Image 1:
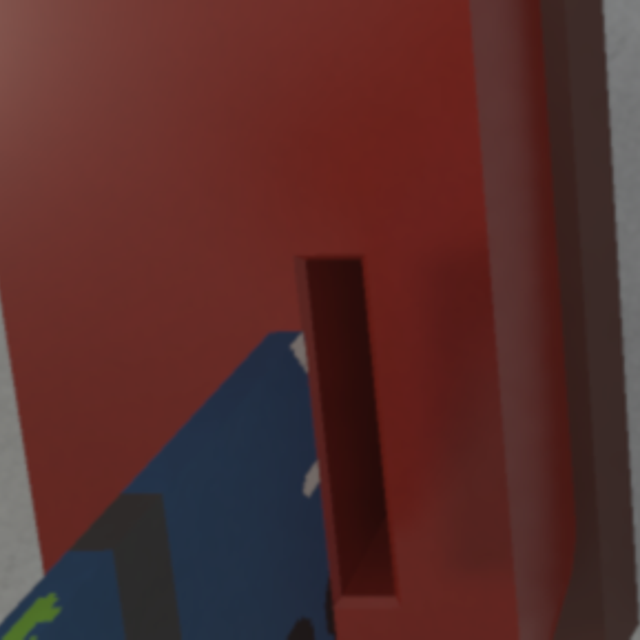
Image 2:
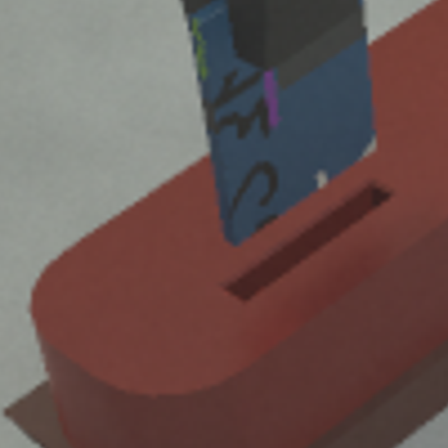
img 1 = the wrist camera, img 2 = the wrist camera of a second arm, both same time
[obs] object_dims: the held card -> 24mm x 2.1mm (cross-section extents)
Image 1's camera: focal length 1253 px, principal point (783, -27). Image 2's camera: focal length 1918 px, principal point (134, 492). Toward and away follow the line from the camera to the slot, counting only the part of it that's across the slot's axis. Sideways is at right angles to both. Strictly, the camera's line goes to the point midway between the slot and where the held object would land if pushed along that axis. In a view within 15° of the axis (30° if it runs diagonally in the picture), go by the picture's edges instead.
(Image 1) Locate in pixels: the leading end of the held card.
(307, 504)

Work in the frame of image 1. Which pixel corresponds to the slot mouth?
(348, 436)

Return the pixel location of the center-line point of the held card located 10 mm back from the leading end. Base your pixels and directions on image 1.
(235, 612)

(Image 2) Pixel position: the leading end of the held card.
(301, 194)

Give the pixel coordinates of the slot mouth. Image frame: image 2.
(309, 238)

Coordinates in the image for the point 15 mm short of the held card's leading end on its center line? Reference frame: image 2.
(289, 94)

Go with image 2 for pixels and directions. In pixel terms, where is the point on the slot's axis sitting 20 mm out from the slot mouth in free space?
(293, 109)

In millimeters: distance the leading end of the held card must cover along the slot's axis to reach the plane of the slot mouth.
7.3 mm

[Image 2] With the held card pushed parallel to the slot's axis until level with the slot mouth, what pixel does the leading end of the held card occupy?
(307, 239)

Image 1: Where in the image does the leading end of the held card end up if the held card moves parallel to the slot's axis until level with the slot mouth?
(349, 441)

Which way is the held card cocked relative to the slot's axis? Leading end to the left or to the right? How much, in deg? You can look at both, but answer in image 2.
0°
